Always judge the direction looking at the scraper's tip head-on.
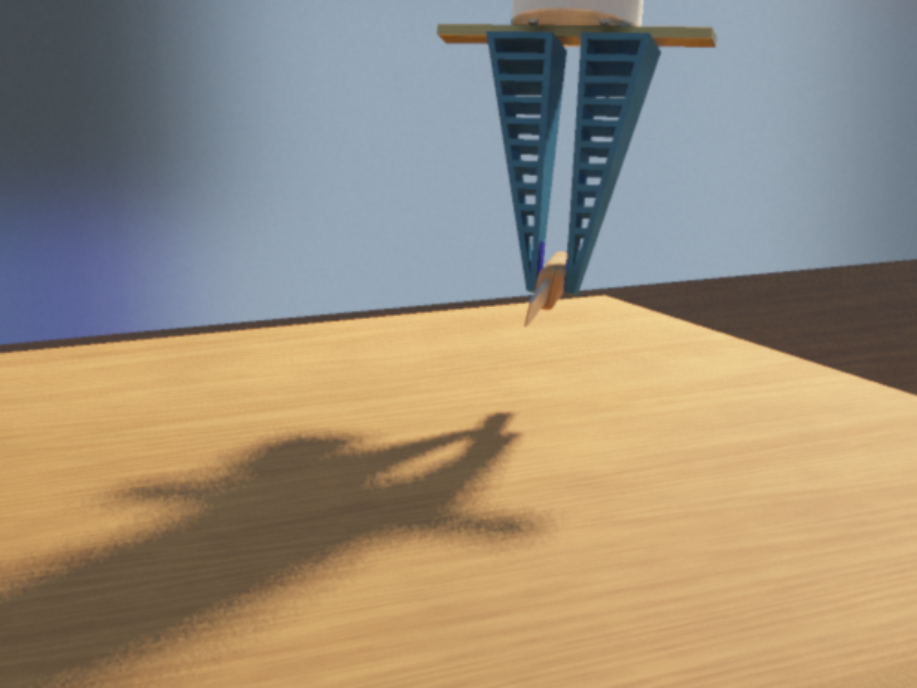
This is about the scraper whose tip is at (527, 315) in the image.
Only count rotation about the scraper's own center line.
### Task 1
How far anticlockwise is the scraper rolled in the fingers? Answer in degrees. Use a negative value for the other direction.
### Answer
-12
